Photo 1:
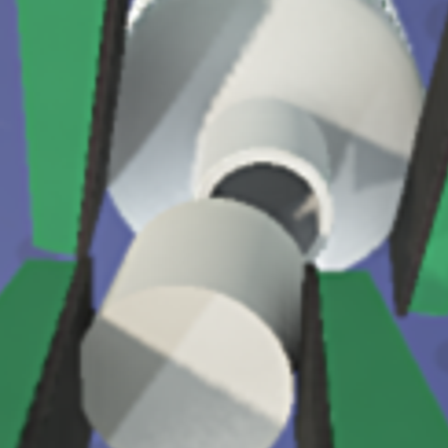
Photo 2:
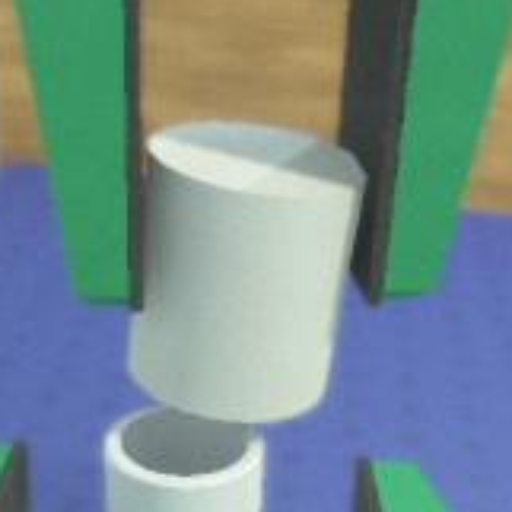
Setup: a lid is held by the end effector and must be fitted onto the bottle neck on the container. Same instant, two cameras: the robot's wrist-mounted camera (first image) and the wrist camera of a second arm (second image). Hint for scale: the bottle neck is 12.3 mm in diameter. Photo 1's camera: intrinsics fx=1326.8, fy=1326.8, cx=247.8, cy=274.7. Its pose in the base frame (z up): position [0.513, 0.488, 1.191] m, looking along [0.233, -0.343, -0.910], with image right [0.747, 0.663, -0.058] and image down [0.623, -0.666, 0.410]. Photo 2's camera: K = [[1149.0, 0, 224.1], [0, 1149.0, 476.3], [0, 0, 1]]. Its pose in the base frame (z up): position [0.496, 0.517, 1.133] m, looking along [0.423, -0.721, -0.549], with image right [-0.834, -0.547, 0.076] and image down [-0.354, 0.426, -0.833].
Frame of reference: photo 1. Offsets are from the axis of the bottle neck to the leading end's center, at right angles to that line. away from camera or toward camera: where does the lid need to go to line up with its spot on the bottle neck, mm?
toward camera, 5.1 mm
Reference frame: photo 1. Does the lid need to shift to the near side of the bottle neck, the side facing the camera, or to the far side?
near
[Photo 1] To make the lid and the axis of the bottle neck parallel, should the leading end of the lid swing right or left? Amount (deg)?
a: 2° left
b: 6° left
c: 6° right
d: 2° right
b
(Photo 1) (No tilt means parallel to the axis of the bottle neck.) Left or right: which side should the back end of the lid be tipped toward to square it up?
Right
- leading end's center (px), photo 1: [216, 284]
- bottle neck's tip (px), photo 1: [262, 217]
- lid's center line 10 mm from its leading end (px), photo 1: [199, 337]
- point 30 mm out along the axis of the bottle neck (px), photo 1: [262, 391]
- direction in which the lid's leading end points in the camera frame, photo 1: [0.11, -0.40, 0.91]
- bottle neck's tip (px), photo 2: [184, 440]
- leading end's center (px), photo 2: [226, 374]
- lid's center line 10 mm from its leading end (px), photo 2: [243, 257]
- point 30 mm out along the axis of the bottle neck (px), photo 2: [188, 36]
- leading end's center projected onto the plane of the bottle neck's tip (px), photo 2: [225, 406]
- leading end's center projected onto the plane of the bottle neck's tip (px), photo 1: [217, 270]
